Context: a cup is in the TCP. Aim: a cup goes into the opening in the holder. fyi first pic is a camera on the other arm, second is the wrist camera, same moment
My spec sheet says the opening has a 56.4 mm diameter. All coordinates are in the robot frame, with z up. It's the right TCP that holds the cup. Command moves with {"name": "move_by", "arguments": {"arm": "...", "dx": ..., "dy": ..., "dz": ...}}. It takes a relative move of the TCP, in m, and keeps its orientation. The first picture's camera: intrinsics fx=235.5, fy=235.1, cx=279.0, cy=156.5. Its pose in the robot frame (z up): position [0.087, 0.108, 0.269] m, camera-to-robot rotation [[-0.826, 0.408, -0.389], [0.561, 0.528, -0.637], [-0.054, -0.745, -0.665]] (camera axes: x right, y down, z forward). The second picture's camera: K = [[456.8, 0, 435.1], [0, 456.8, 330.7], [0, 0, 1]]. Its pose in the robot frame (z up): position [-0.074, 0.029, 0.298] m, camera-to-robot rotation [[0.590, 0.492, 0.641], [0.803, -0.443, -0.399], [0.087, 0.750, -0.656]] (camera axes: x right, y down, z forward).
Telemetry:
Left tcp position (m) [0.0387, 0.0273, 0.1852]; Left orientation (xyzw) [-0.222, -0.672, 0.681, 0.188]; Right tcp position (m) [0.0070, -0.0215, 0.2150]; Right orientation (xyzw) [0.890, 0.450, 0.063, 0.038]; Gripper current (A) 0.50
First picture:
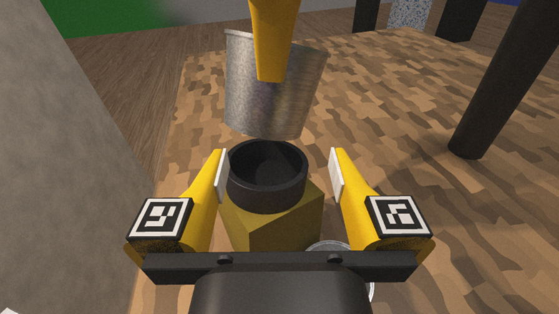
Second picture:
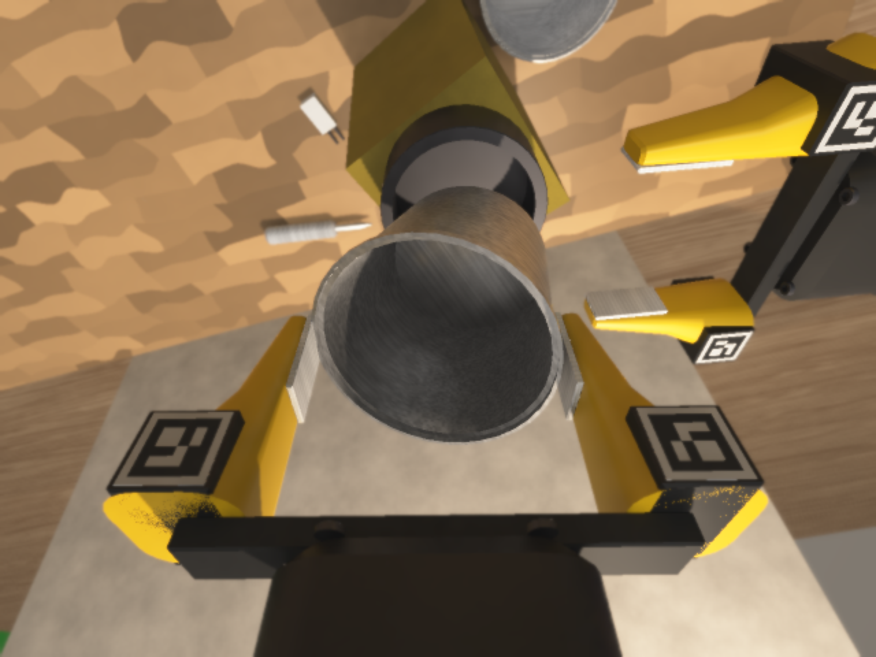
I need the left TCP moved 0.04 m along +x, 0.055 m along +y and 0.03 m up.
{"name": "move_by", "arguments": {"arm": "left", "dx": 0.0400, "dy": 0.0550, "dz": 0.0300}}
